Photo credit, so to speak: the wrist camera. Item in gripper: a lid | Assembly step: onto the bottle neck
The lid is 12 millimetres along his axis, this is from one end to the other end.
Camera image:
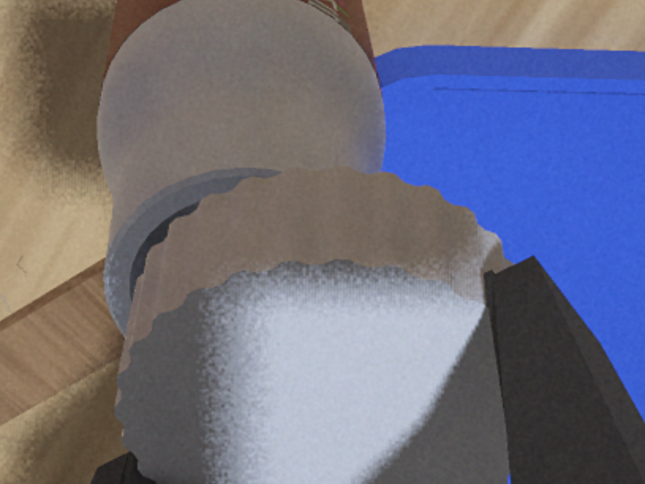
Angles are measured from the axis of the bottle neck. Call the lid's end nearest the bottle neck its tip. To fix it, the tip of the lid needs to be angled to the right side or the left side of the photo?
It needs to be angled to the left side.

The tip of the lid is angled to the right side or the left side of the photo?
It is angled to the right side.

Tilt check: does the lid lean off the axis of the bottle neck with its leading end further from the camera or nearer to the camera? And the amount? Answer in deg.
Nearer, 3.1°

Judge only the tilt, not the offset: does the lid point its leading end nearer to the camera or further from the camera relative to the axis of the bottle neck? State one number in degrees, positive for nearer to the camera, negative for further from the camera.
+3.1

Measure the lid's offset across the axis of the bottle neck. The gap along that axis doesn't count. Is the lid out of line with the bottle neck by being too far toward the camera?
Yes

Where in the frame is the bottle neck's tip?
[246, 289]

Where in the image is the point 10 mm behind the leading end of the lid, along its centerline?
[328, 404]

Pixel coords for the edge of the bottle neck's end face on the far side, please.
[255, 387]

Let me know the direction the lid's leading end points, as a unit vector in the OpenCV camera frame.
[0.00, -0.64, 0.77]

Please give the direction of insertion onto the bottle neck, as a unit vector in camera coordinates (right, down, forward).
[-0.08, -0.60, 0.80]

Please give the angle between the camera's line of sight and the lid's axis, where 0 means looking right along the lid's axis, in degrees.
43.7°

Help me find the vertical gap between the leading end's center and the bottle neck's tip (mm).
13.8 mm

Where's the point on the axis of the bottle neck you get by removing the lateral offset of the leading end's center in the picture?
[248, 380]

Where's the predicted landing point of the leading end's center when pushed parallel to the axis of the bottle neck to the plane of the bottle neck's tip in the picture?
[319, 235]
